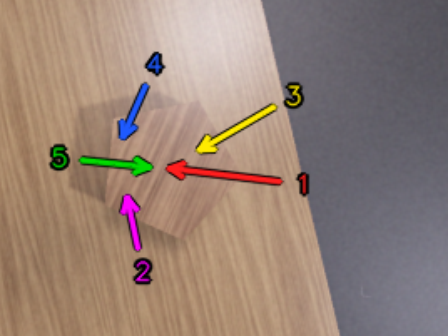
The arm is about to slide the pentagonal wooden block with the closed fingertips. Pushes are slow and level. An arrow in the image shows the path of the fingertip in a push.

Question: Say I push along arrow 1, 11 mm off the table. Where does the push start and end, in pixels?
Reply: From (279, 181) to (169, 168)

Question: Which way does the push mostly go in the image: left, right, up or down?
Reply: left

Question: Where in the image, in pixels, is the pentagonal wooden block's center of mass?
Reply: (168, 168)

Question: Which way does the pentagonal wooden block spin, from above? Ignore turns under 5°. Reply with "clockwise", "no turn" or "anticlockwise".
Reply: no turn
